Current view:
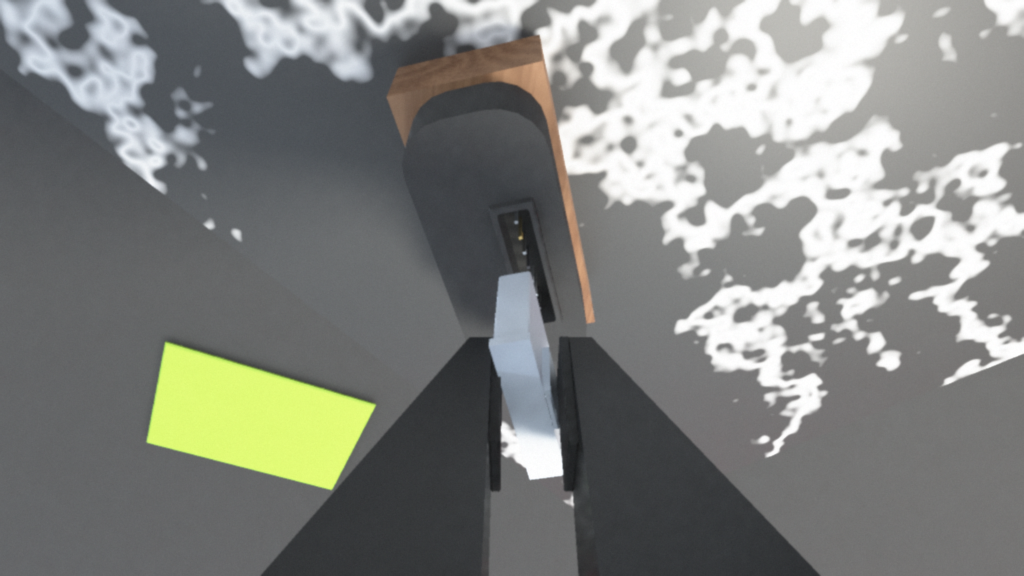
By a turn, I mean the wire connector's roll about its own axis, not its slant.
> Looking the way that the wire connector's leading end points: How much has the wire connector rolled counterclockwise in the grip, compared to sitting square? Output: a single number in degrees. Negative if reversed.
13
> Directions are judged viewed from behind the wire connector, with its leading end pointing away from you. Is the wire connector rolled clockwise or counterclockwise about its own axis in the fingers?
counterclockwise
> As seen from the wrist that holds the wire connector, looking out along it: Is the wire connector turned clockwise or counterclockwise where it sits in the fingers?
counterclockwise
